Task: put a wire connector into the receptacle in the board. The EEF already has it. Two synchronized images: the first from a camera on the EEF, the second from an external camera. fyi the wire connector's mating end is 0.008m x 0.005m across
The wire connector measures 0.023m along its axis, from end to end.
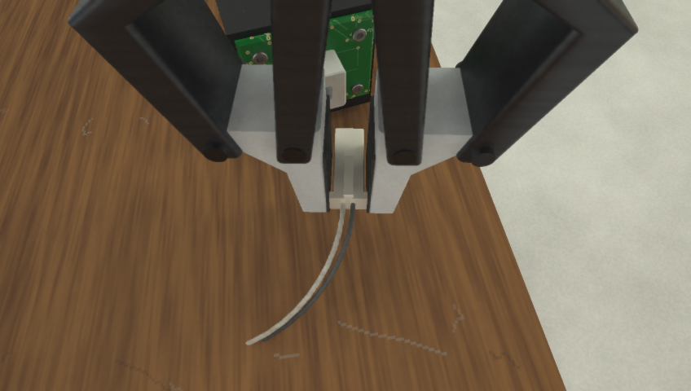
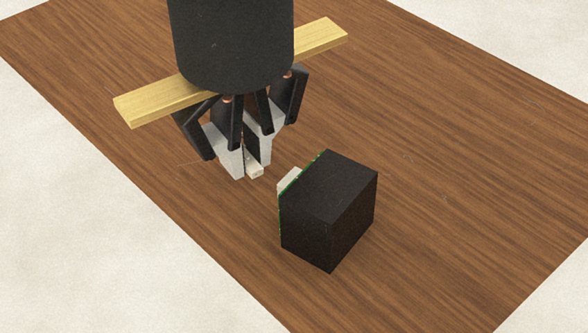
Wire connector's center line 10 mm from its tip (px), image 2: [248, 163]
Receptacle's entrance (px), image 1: [319, 96]

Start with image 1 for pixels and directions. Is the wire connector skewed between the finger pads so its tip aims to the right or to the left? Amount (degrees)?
0 degrees

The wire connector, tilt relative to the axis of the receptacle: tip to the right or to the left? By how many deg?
20 degrees right

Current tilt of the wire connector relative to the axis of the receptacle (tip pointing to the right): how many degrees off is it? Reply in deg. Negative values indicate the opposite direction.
20
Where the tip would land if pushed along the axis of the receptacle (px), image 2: [282, 186]

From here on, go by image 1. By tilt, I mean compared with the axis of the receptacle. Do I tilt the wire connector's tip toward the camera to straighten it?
Yes.
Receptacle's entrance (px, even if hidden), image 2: [286, 183]
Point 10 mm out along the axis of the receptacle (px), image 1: [329, 119]
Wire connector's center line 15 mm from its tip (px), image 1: [348, 177]
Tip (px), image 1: [349, 133]

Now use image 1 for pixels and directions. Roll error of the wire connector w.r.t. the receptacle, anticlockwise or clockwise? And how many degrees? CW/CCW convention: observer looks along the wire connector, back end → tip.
0 degrees
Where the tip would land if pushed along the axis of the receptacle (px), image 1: [329, 91]
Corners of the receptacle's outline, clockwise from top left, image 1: [304, 92], [332, 85], [332, 99], [306, 106]

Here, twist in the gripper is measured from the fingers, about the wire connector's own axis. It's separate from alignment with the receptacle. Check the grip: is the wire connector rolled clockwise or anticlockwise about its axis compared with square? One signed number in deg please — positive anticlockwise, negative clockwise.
0
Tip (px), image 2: [257, 173]
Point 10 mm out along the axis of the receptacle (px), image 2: [271, 176]

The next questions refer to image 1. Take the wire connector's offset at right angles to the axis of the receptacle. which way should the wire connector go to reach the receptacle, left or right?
left

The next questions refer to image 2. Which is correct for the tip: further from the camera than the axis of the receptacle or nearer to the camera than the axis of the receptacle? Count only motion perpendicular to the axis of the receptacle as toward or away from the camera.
Nearer

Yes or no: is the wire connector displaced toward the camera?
Yes

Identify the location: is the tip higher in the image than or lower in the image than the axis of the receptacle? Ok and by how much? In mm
2.3 mm lower
